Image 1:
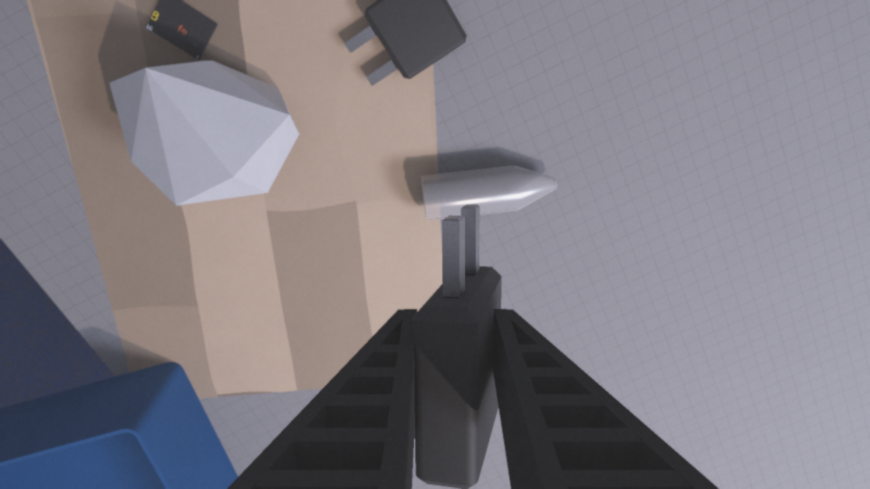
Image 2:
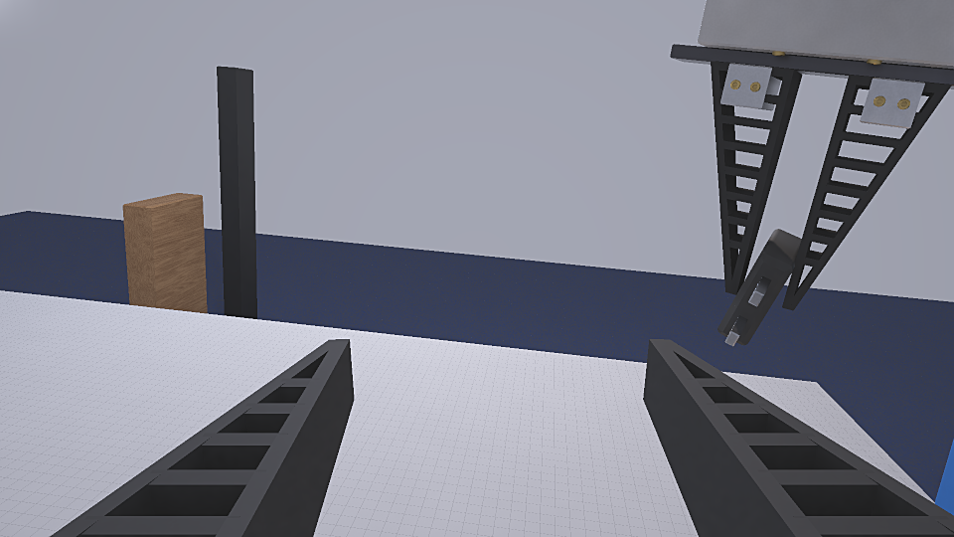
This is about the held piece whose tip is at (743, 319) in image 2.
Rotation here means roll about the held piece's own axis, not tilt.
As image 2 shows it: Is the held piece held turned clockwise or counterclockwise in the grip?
Clockwise
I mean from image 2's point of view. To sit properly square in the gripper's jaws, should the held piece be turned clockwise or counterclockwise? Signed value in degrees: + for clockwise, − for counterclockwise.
-14
